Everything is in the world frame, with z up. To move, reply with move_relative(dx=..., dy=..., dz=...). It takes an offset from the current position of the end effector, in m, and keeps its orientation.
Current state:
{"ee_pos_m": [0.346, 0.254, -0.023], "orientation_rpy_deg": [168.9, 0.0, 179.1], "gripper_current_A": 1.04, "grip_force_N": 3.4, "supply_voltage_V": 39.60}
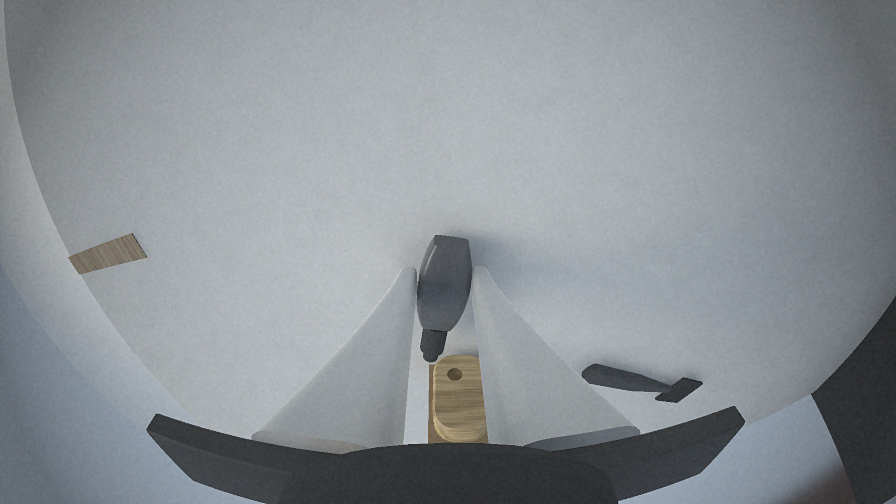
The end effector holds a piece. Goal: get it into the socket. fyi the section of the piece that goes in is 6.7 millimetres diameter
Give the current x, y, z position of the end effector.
[0.346, 0.254, -0.023]
